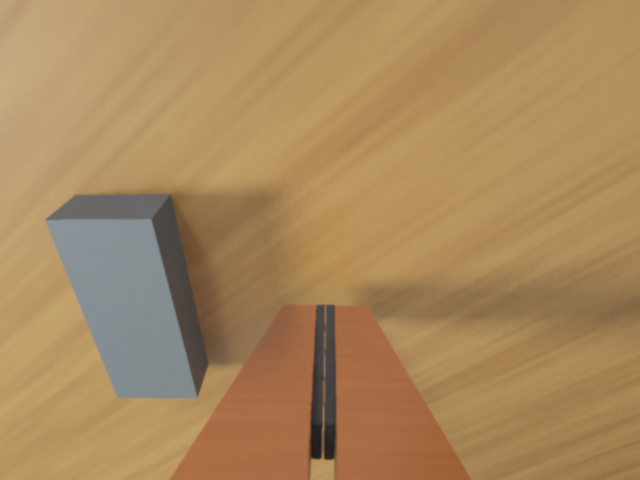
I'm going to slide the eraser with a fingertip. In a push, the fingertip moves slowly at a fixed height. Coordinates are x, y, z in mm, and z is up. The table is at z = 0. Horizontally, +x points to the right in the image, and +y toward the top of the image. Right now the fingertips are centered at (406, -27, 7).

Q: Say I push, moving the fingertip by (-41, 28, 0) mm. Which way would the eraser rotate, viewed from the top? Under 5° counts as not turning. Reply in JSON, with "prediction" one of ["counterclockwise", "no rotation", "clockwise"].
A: {"prediction": "counterclockwise"}

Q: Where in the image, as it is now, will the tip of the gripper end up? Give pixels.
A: (125, 214)

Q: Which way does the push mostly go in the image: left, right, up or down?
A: left

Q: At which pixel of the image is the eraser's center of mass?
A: (141, 305)

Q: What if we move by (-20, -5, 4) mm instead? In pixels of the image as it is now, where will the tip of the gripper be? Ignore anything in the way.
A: (241, 347)

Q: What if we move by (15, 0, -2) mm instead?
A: (388, 316)
